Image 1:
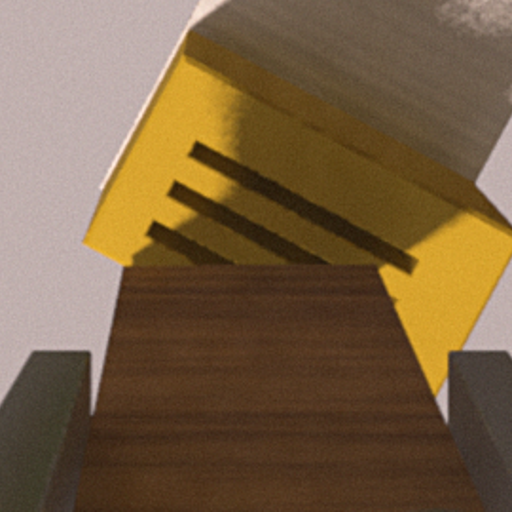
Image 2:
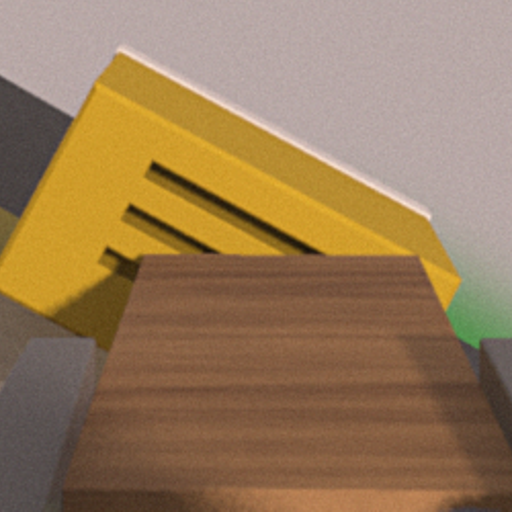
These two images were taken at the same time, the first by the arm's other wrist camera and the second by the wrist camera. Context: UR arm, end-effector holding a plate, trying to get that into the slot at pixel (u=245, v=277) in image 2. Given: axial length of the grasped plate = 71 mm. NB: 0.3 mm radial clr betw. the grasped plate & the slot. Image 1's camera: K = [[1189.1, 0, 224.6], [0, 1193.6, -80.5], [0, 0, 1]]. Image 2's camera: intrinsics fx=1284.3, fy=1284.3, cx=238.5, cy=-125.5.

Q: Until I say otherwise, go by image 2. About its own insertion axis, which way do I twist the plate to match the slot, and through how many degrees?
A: Clockwise, through 28 degrees.

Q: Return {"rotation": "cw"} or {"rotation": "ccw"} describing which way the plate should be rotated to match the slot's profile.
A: {"rotation": "cw"}

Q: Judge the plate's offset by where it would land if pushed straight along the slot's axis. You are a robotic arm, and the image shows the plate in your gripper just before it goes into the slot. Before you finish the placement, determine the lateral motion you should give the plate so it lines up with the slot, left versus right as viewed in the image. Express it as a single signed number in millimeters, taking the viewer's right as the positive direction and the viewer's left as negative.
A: -4.9 mm

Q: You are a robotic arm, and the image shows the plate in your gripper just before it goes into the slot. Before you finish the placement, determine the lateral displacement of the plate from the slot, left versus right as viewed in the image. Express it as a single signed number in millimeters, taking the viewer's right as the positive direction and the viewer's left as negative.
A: +4.9 mm

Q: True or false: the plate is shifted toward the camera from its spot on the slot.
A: True
